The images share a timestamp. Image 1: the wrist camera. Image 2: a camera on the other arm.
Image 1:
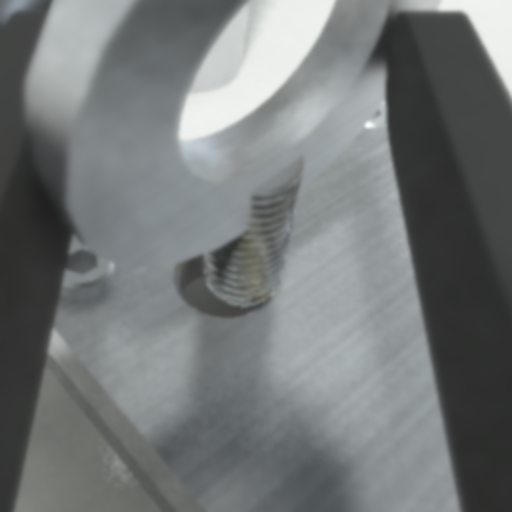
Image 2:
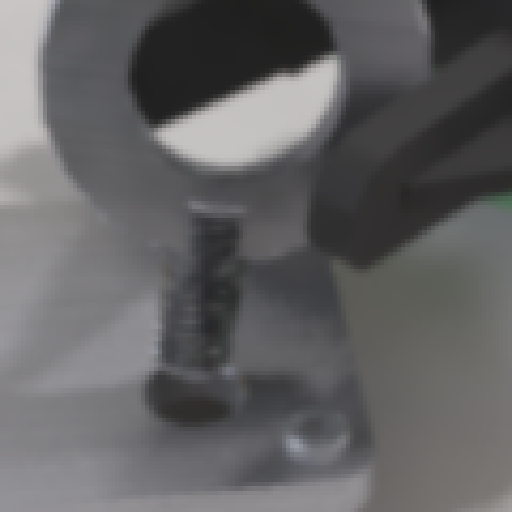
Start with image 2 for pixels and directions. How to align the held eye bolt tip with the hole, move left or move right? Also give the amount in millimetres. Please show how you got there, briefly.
Tip at (190, 359), hole at (194, 391)
Gap along the axis ≈ 2.5 mm
Pushed straight in, it lands at (191, 378)
Its miss has a component of 2.9 px left
Scale that way ≈ 10.08 px/mm
Offset = 2.9 / 10.08 = 0.3 mm
Answer: 0.3 mm right
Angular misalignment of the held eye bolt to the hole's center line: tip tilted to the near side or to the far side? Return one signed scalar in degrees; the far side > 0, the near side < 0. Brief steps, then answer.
If it were straight, the held eye bolt would be seen about 51° from end-on
It's seen about 61° from end-on
Its upper end leans 61 - 51 = 10° to the far side, so its tip points to the near side
Answer: -10
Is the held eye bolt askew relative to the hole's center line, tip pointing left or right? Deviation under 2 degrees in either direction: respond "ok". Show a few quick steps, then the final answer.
Tip at (190, 359)
30 mm back along its center line: (235, 74)
If it were straight, that would be at (178, 94)
The difference has a component of 59.0 px right
At about 11.24 px/mm, that's 59.0 / 11.24 = 5.2 mm
Its upper end leans asin(5.2 / 30) = 10° that way, so its tip points left
Answer: left
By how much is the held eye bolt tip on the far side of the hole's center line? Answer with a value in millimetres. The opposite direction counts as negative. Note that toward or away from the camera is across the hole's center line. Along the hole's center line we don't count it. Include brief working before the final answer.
Image 2: tip at (190, 359), hole at (194, 391)
Image 1: tip at (242, 270), hole at (224, 277)
Let g be the gap along the axis, d the offset away from image 2's camera, and s the offset to the right in image 2
s ≈ -0.3 mm
In image 2 it looks 3.2 mm out along the axis: 0.76 g + 0.65 d = 3.2
In image 1 it looks 0.8 mm out along the axis: 0.69 g - 0.52 d - 0.51 s = 0.8
Solving: g = 2.5 mm, d = 2.0 mm
Answer: +2.0
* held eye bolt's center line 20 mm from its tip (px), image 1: (258, 140)
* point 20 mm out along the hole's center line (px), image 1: (243, 114)
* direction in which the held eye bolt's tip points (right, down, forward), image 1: [-0.07, 0.69, 0.72]
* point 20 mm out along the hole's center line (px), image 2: (187, 224)
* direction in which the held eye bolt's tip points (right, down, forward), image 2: [-0.18, 0.89, 0.41]
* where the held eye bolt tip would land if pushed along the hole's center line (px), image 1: (240, 288)
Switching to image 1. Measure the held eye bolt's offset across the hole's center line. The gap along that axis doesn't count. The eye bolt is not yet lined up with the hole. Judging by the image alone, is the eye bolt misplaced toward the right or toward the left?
Toward the right
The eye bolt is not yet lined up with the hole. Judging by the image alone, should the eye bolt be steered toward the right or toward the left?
Toward the left
